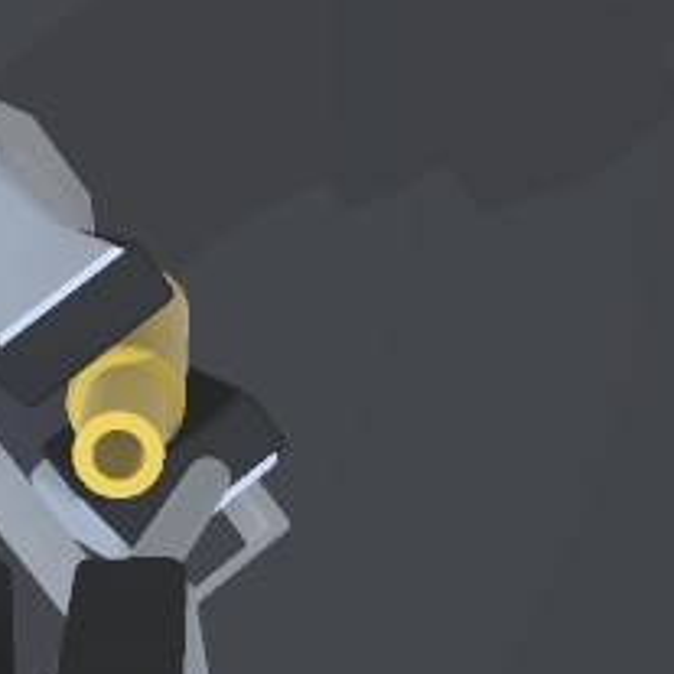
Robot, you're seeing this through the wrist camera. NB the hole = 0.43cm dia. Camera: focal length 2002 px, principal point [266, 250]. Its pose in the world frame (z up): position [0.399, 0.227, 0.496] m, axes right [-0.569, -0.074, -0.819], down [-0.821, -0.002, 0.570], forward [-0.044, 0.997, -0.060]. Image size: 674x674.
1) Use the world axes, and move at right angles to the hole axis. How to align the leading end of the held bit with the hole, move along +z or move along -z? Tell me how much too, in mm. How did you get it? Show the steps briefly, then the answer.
Move right ≈ -7.4 mm, along [-0.63, -0.03, -0.78]
Move farther from the camera ≈ 0.9 mm, along [-0.76, 0.21, 0.61]
z: -7.4 × -0.78 + 0.9 × 0.61 = 6.3 mm
Answer: 6.3 mm +z

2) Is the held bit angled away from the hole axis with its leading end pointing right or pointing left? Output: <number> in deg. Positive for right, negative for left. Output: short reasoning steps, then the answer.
Leading end at [210, 476]
10 mm back along its center line: [180, 521]
If it were straight, that would be at [210, 521]
The difference has a component of 29.1 px left
At about 13.75 px/mm, that's 29.1 / 13.75 = 2.1 mm
Its rear end leans asin(2.1 / 10) = 12° that way, so its leading end points right
Answer: 12

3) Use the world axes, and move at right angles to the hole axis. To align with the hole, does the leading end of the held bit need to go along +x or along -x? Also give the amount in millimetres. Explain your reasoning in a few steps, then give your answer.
Move right ≈ -7.4 mm, along [-0.63, -0.03, -0.78]
Move farther from the camera ≈ 0.9 mm, along [-0.76, 0.21, 0.61]
x: -7.4 × -0.63 + 0.9 × -0.76 = 4.0 mm
Answer: 4.0 mm +x

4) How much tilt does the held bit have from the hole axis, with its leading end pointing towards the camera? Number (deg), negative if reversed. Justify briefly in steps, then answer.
Leading end at [210, 476]
10 mm back along its center line: [180, 521]
If it were straight, that would be at [210, 521]
The difference has a component of 2.9 px farther from the camera
At about 13.04 px/mm, that's 2.9 / 13.04 = 0.2 mm
Its rear end leans asin(0.2 / 10) = 1° that way, so its leading end points closer to the camera
Answer: 1

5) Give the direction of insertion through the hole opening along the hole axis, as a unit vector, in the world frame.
[0.15, 0.98, -0.16]

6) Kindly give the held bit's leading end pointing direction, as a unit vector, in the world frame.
[0.03, 0.94, -0.33]

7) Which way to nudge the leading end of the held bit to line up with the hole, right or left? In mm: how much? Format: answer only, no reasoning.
7.4 mm left

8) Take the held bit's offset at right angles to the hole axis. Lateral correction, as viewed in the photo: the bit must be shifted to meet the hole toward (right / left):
Left

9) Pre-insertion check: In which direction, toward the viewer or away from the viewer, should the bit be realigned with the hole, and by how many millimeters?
Away from the viewer, 0.9 mm

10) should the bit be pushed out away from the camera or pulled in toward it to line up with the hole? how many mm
pushed out away from the camera, 0.9 mm

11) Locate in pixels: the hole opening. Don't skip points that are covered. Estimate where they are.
[118, 454]

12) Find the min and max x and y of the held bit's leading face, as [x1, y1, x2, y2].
[189, 456, 231, 497]

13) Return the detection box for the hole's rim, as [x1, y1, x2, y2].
[91, 429, 144, 480]

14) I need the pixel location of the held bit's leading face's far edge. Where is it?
[208, 497]

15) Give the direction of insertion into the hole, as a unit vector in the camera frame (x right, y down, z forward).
[-0.03, -0.21, 0.98]

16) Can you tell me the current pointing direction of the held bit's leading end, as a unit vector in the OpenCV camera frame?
[0.19, -0.22, 0.96]

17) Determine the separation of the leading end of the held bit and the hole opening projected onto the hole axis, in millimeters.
6.5

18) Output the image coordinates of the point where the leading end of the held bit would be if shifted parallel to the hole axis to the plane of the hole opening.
[210, 450]

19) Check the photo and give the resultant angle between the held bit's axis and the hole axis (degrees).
12
